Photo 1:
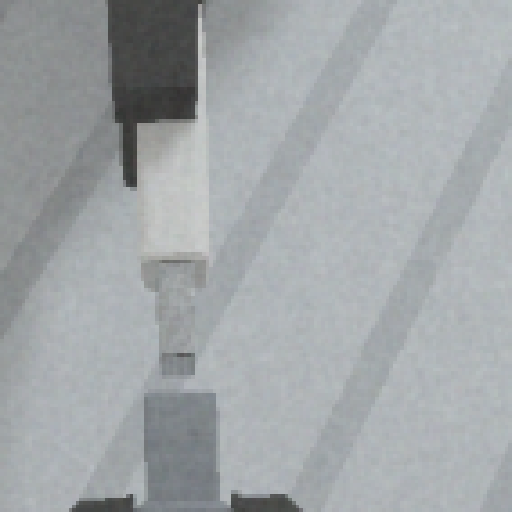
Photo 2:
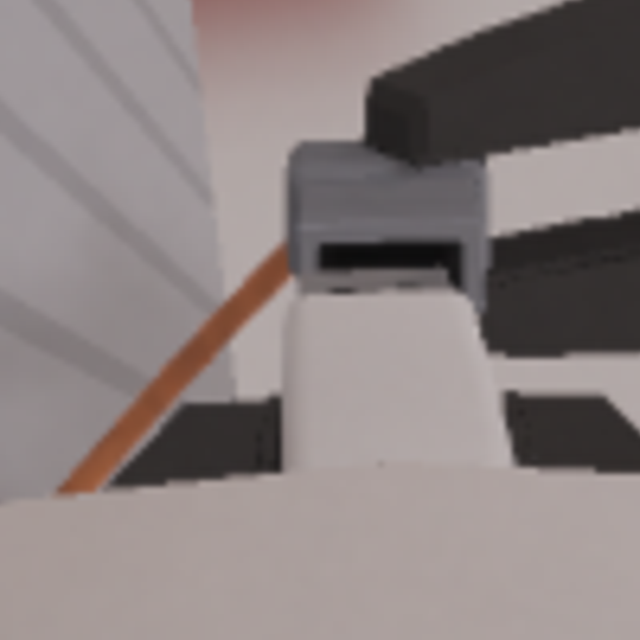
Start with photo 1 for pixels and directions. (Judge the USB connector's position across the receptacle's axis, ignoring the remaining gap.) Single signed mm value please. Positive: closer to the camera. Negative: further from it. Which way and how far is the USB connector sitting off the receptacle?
-2
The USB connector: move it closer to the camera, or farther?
Closer
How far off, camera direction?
2 mm too far from the camera.
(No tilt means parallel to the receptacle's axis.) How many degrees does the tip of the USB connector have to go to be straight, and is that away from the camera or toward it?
2°, toward the camera
